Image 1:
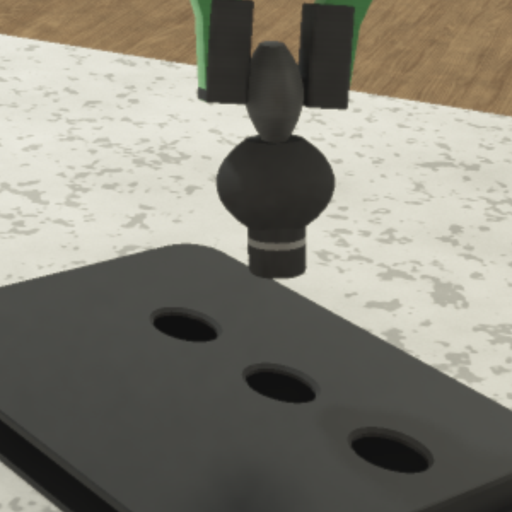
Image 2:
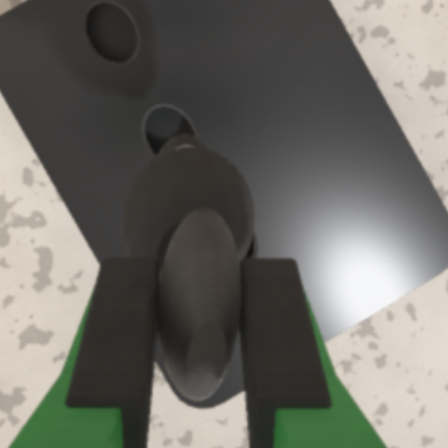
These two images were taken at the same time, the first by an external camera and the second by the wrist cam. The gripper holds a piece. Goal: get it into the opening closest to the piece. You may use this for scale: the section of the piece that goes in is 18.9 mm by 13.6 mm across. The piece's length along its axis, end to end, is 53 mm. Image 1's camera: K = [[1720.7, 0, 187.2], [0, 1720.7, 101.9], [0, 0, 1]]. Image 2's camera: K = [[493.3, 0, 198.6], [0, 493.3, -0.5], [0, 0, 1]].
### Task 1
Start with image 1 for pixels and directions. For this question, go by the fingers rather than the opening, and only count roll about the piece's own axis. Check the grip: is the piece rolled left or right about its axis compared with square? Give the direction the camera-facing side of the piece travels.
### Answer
Left

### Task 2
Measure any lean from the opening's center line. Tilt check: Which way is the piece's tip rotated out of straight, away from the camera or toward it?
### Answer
The tip is rotated 10° toward the camera.

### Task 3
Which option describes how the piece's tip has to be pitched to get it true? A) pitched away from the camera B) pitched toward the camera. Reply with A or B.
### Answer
A
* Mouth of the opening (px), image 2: [170, 137]
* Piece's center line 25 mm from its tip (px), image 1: [274, 164]
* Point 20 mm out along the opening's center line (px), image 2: [168, 158]
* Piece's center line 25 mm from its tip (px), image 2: [190, 232]

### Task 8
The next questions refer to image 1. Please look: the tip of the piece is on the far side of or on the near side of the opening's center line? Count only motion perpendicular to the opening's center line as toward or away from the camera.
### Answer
Near side

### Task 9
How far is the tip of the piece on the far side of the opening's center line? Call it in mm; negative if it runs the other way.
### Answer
-2

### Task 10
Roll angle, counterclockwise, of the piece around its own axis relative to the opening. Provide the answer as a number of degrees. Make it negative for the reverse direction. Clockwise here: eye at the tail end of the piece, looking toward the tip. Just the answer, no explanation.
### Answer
-34
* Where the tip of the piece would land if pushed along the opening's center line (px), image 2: [181, 134]
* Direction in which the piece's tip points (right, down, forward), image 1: [0.03, 0.99, 0.13]

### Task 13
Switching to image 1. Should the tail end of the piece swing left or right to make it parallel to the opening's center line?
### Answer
Right
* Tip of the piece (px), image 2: [182, 167]
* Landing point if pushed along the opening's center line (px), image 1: [267, 384]
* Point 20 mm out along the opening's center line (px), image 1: [287, 306]

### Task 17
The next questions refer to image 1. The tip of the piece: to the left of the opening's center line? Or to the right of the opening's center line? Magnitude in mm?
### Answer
Left, 3 mm

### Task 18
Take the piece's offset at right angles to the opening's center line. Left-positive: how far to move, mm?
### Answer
-3 mm
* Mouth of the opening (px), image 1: [281, 382]
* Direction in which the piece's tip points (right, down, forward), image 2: [-0.10, -0.20, 0.98]
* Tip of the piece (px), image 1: [277, 270]

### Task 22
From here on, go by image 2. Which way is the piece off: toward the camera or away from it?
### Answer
Toward the camera, 1 mm.

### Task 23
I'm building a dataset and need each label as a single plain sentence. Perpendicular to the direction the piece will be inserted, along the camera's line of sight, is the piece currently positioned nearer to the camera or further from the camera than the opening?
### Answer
It is positioned nearer to the camera.

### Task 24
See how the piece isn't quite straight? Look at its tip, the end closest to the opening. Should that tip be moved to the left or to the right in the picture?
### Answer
Right

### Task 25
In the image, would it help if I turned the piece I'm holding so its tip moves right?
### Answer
Yes
